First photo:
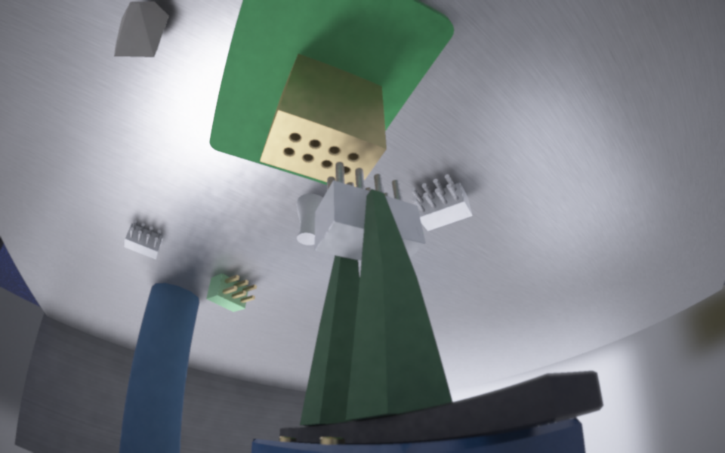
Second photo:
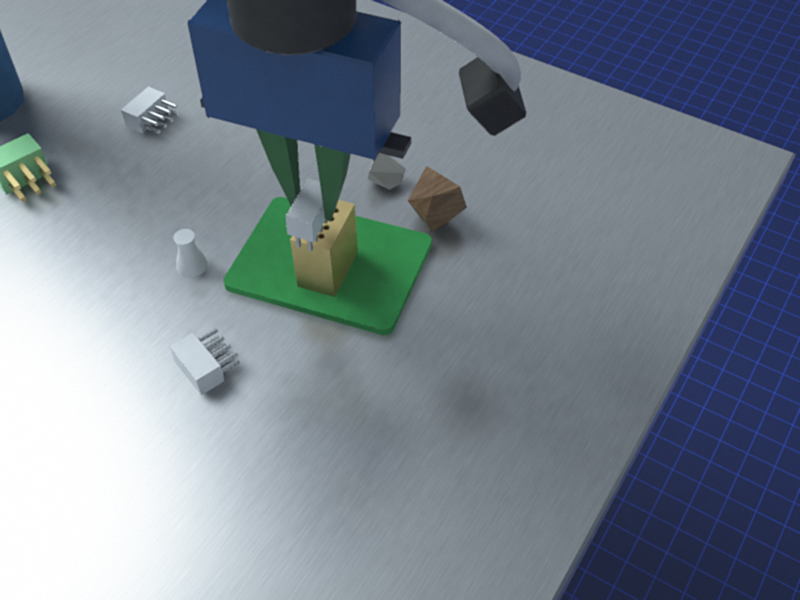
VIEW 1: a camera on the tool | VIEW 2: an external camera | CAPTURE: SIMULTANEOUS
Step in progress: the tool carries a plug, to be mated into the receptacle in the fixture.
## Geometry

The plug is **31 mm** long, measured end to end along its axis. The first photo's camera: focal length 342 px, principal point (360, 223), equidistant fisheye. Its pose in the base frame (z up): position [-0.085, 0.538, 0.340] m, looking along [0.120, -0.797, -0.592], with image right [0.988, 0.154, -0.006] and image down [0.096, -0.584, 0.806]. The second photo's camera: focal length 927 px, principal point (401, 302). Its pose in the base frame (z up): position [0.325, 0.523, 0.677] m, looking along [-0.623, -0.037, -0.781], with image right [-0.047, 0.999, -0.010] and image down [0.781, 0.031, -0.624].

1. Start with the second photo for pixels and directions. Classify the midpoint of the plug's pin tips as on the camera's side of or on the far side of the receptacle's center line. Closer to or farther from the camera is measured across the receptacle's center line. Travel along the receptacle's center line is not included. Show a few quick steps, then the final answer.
The second photo: leading end at (312, 233), receptacle at (322, 221)
The first photo: leading end at (363, 180), receptacle at (321, 154)
Let g be the gap along the axis, d the offset away from the second photo's camera, and s the offset to the right in the second photo
s ≈ -7.7 mm
In the second photo it looks -6.8 mm out along the axis: 0.69 g + 0.72 d + 0.01 s = -6.8
In the first photo it looks 17.6 mm across the axis (right is positive): -0.98 d - 0.21 s = 17.6
Solving: g = 7.3 mm, d = -16.3 mm
Final answer: camera's side

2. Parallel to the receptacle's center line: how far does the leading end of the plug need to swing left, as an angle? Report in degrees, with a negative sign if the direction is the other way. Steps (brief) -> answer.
Leading end at (312, 233)
30 mm back along its center line: (310, 202)
If it were straight, that would be at (307, 199)
The difference has a component of 1.8 px right
At about 1.66 px/mm, that's 1.8 / 1.66 = 1.1 mm
Its tail end leans asin(1.1 / 30) = 2° that way, so its leading end points left
Final answer: -2

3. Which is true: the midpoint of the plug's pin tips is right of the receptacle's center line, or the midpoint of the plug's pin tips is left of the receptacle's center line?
left

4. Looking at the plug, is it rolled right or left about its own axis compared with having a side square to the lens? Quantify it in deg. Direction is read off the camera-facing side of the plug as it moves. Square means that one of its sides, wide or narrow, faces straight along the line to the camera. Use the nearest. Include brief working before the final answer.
Across its leading end, its midline runs from (304, 231) to (320, 235)
Square to the camera, that would run from (303, 234) to (320, 232)
So it's rolled about 26° left
Final answer: 26 degrees left

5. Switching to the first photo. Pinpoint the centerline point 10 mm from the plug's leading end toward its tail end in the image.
(365, 199)

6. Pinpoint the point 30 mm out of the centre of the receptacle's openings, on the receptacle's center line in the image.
(313, 215)

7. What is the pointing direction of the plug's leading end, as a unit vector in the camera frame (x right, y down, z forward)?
[-0.07, -0.78, 0.62]

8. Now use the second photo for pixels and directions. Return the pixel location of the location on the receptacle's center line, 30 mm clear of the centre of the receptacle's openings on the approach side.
(319, 188)

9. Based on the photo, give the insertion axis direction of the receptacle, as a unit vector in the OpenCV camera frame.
[0.01, 0.62, 0.78]

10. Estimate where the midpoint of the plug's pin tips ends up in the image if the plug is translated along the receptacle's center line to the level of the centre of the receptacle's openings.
(313, 241)

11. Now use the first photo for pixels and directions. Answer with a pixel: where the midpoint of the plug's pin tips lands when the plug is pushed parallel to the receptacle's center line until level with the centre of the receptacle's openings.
(363, 167)

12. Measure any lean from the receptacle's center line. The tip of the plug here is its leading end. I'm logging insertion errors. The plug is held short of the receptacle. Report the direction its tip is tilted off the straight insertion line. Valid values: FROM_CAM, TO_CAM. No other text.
FROM_CAM

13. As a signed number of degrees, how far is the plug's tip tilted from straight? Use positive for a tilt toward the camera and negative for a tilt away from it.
-3°
